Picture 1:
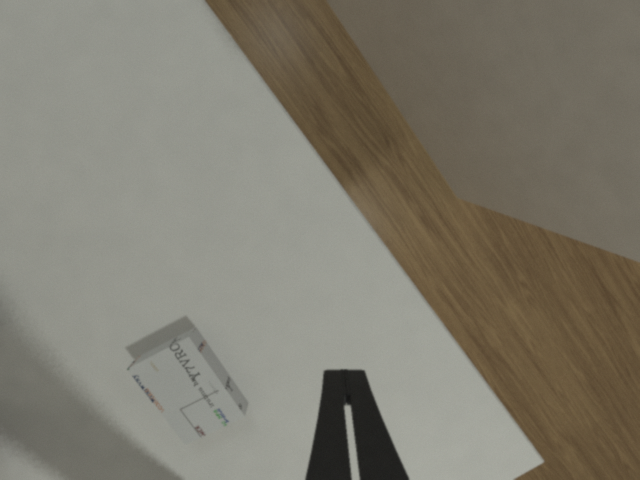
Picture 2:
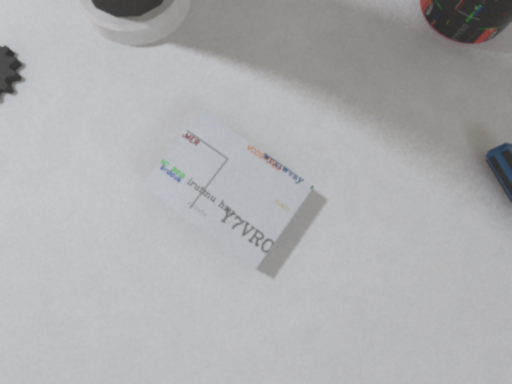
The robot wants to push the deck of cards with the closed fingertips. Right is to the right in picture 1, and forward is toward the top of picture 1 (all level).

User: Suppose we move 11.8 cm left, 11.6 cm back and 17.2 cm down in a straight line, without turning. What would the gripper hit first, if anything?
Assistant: The deck of cards
